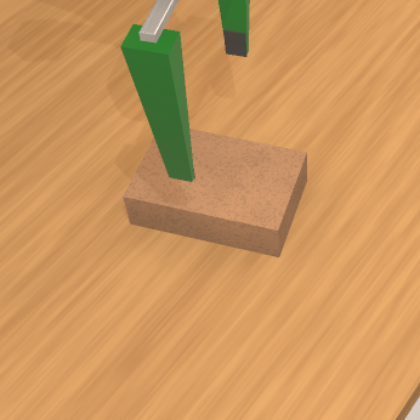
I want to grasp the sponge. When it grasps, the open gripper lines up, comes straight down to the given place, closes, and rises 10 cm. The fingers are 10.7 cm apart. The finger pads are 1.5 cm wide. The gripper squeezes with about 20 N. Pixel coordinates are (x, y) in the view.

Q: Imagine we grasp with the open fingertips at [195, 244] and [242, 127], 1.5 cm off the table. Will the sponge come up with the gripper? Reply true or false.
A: true
